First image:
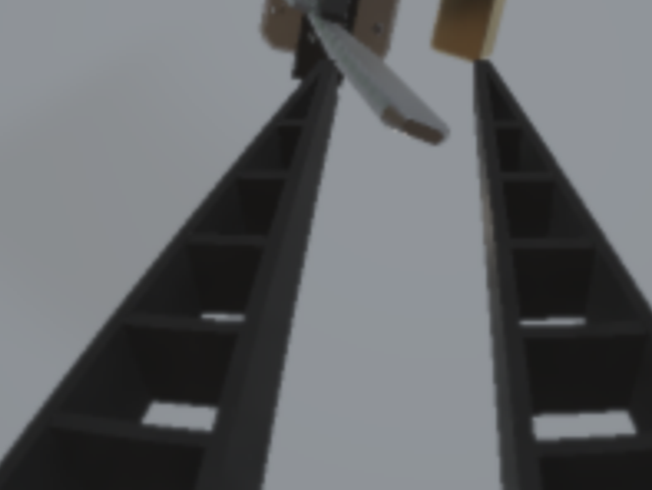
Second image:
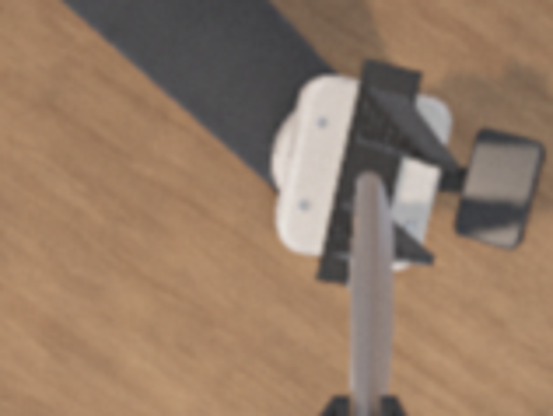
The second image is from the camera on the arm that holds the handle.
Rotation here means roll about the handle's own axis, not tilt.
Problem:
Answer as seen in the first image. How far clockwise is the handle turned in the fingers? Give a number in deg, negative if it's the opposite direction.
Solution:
16
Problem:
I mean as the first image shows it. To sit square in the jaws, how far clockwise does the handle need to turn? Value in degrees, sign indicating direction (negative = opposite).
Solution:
-16
